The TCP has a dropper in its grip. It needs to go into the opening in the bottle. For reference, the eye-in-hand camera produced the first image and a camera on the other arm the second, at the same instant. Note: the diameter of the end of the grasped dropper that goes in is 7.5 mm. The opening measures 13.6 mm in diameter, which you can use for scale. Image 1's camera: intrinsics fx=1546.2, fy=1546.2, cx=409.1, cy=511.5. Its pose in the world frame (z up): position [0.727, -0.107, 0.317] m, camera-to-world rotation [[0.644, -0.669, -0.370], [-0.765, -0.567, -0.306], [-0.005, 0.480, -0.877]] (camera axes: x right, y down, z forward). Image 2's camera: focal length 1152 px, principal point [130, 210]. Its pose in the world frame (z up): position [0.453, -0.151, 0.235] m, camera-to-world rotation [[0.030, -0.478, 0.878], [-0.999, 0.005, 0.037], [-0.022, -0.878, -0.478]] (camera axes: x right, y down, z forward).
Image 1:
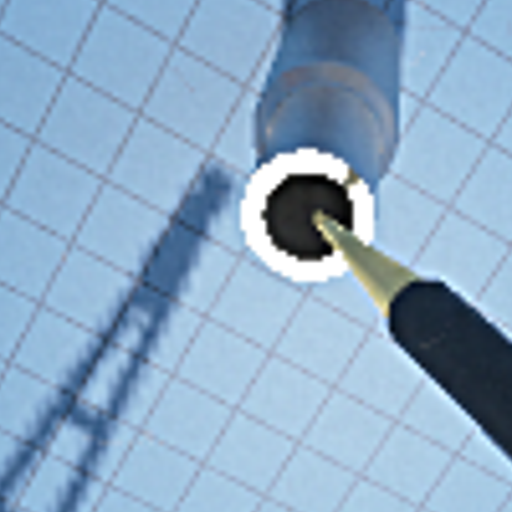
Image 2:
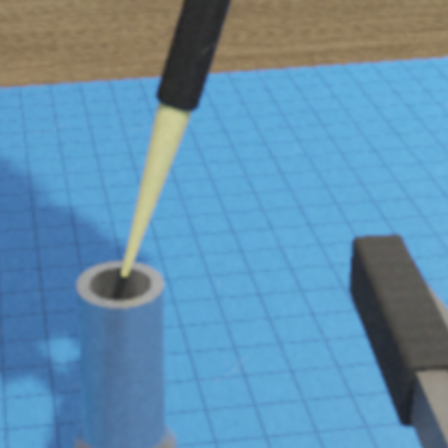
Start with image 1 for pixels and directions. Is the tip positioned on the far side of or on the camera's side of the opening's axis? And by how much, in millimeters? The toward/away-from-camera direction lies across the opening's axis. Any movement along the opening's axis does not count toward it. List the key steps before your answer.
Image 1: tip at [318, 217], opening at [308, 217]
Image 2: tip at [124, 275], opening at [120, 283]
Let g be the gap along the axis, d the offset away from image 1's camera, and s the offset to the right in image 1
s ≈ 1.4 mm
In image 1 it looks -0.2 mm out along the axis: 0.31 g + 0.95 d - 0.01 s = -0.2
In image 2 it looks 1.9 mm out along the axis: 0.85 g - 0.48 d + 0.22 s = 1.9
Solving: g = 1.5 mm, d = -0.7 mm
So: 0.7 mm to the camera's side
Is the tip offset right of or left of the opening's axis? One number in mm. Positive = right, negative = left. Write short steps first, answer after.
Tip at [318, 217], opening at [308, 217]
Gap along the axis ≈ 1.5 mm
Pushed straight in, it lands at [319, 214]
Its miss has a component of 9.7 px right
Scale that way ≈ 7.03 px/mm
Offset = 9.7 / 7.03 = 1.4 mm
So: 1.4
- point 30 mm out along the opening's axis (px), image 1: [294, 291]
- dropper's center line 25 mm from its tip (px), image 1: [380, 275]
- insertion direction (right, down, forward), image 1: [0.00, -0.48, 0.88]
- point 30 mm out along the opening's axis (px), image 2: [116, 159]
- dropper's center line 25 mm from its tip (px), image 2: [157, 166]
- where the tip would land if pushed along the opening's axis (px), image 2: [124, 280]
